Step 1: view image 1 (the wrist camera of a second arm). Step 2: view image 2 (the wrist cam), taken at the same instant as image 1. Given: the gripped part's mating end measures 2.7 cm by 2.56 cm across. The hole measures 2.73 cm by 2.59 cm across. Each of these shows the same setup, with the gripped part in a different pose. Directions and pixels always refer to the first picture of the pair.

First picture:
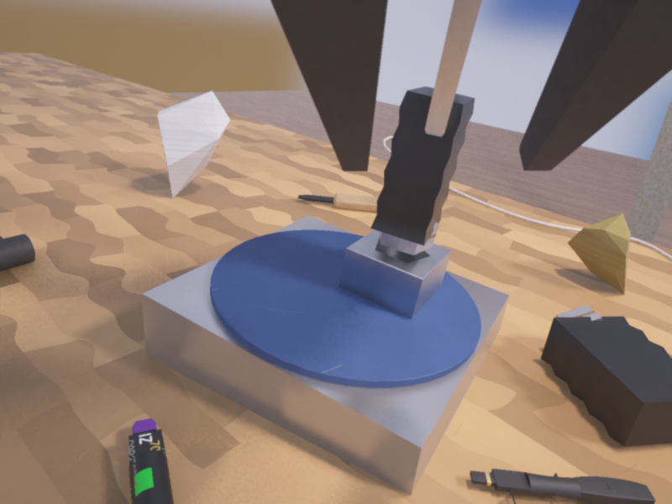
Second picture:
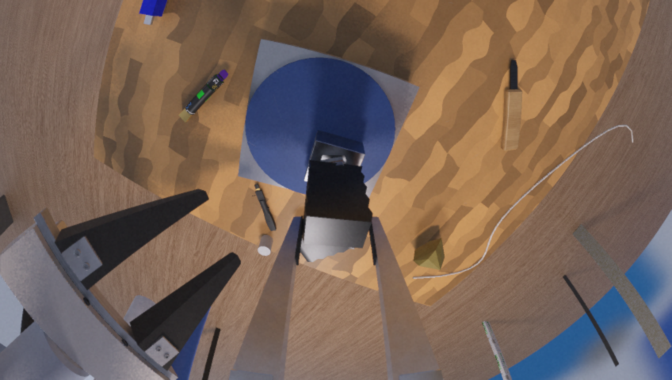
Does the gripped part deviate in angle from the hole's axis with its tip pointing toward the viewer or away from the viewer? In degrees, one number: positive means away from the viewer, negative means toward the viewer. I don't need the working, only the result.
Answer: -2
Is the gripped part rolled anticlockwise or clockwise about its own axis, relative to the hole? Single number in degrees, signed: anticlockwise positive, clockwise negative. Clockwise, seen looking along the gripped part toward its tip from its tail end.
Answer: 9
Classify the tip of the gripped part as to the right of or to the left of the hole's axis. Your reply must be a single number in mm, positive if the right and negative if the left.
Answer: 0
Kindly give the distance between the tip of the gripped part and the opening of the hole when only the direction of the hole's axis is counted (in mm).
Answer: 4

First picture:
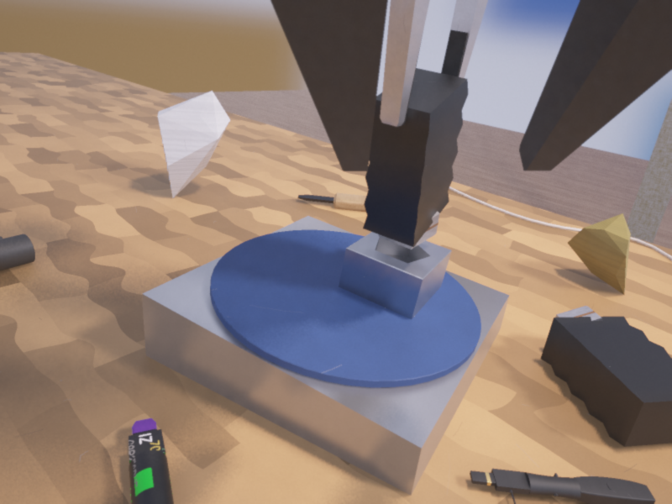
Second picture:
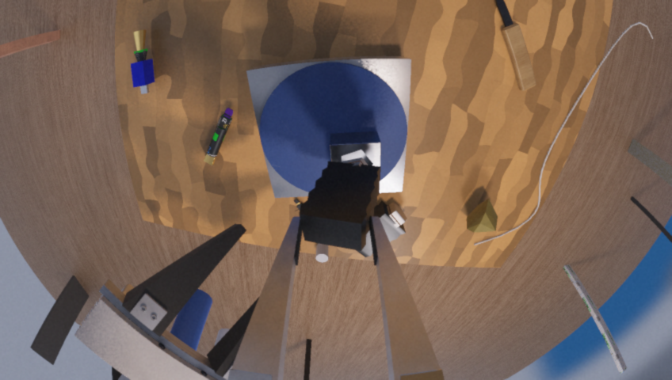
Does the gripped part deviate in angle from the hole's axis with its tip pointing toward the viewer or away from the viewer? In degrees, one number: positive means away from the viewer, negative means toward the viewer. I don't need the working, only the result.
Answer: 15
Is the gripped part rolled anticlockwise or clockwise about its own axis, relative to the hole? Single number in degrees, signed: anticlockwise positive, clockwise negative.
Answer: 0
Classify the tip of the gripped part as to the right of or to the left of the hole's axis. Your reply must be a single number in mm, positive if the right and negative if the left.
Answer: 0
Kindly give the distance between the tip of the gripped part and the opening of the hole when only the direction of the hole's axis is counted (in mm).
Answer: 9

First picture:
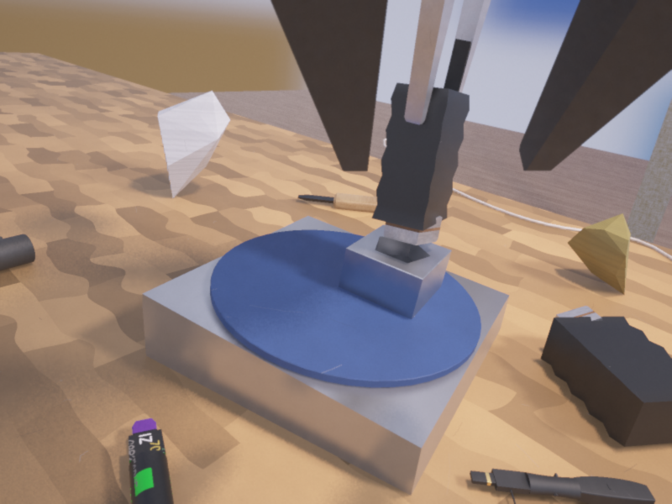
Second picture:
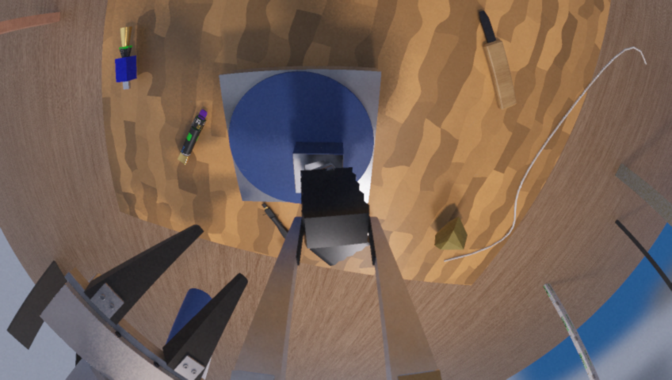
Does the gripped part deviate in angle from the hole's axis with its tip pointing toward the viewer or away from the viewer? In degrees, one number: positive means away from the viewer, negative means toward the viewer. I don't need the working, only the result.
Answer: -9
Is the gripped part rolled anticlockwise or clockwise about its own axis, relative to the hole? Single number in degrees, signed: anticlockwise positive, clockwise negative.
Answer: 1
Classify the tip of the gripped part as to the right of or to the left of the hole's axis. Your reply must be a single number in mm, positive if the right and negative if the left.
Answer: 2
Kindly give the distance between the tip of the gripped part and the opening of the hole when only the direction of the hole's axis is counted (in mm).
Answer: 4

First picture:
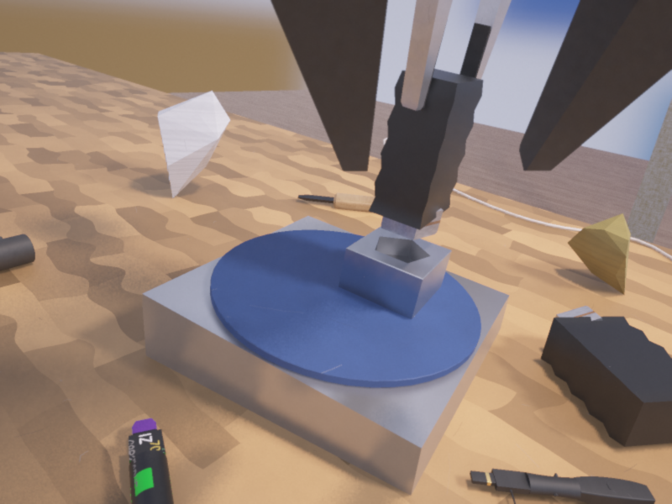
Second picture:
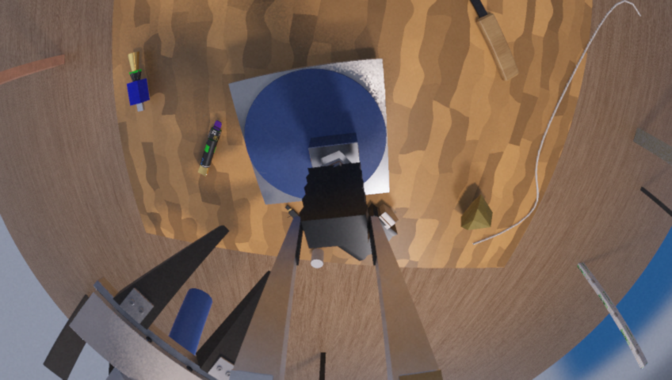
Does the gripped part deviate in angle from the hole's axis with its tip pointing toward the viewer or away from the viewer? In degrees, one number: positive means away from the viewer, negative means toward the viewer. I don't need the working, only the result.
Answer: 0
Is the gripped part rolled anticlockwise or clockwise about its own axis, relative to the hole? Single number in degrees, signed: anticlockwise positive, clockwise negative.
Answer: 0
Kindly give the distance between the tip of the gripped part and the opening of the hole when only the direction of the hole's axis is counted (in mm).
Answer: 11

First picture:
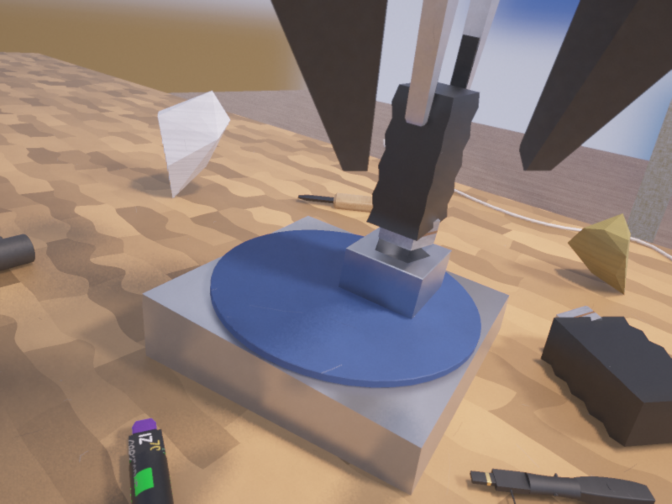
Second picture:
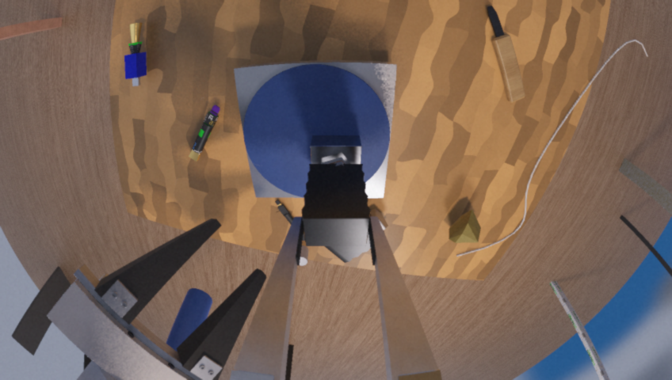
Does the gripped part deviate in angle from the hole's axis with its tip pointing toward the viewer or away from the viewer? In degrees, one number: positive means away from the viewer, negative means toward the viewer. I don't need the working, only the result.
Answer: 0
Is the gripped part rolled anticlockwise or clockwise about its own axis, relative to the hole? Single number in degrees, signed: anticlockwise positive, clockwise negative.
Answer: 0
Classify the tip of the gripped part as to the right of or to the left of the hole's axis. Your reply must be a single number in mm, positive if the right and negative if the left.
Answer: 0
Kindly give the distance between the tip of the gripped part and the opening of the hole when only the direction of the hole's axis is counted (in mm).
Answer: 6
